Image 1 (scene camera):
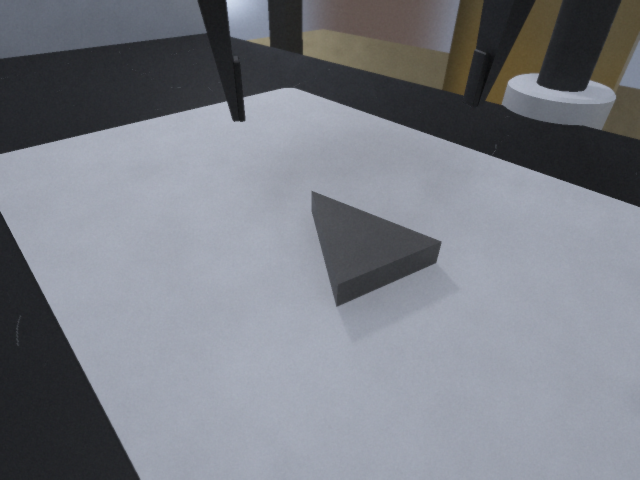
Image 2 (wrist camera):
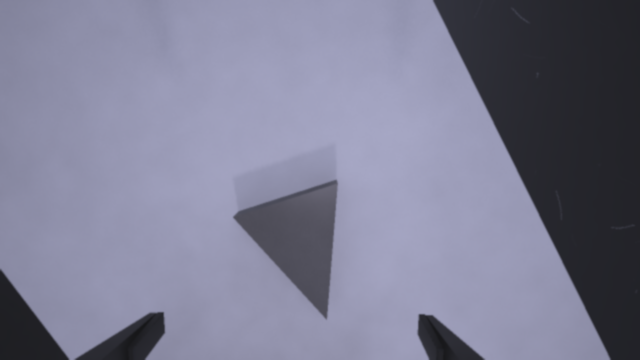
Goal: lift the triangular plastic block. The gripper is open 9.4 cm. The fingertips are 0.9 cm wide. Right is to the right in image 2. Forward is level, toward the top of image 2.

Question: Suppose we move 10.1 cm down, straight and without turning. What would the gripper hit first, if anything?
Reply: The table

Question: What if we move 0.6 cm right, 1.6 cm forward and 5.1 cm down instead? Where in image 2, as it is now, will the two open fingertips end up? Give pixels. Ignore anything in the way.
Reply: (217, 238) and (403, 239)

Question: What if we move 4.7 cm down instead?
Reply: (205, 270) and (392, 271)
